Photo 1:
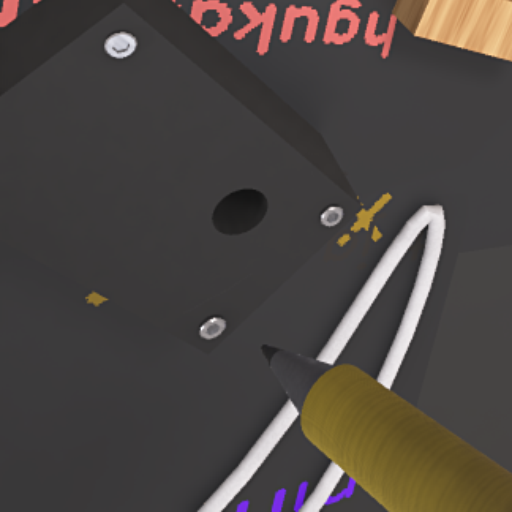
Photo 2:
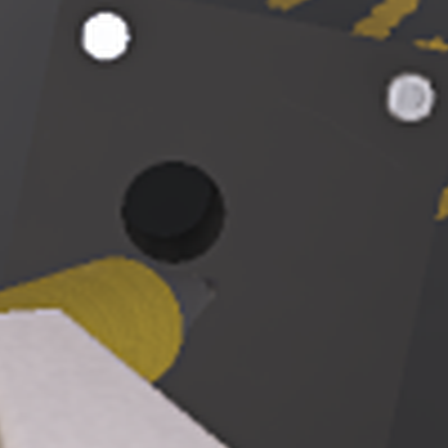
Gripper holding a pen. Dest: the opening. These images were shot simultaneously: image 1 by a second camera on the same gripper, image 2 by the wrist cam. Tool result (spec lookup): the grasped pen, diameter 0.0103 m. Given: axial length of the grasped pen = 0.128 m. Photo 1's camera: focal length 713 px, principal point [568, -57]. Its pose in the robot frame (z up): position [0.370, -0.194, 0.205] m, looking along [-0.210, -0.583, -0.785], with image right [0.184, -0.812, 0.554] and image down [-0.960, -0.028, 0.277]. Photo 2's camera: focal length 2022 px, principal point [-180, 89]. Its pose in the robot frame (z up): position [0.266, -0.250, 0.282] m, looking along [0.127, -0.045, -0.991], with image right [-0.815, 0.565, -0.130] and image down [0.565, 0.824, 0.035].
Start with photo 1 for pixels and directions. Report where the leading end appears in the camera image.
[263, 347]

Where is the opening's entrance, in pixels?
[240, 211]

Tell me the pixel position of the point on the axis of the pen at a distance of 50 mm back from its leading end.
[447, 491]

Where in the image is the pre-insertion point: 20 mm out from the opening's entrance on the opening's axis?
[260, 271]

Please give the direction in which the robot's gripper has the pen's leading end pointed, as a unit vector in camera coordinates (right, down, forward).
[-0.73, 0.04, 0.68]

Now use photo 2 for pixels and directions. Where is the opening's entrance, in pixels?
[173, 212]

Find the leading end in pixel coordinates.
[213, 285]

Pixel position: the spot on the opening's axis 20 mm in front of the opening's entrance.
[182, 232]

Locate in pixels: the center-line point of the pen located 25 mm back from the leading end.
[110, 326]

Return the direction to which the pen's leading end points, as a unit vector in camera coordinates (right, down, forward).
[0.49, -0.04, 0.87]

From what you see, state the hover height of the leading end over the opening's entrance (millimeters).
38.7 mm

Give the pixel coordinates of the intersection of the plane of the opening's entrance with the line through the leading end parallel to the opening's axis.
[191, 237]

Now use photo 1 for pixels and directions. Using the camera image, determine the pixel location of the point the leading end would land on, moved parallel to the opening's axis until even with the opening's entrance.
[223, 215]

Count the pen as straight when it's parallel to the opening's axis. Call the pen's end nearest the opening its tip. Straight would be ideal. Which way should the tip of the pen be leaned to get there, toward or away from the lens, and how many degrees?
Toward the lens, 14°

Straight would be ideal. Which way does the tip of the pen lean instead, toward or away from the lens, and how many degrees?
Away from the lens, 14°

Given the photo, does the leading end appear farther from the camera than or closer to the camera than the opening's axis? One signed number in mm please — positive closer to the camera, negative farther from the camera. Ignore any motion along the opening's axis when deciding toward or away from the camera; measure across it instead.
1.0

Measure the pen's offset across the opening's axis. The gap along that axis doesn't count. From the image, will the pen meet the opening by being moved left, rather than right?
No

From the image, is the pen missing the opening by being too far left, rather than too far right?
Yes

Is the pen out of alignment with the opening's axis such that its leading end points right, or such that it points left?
Left
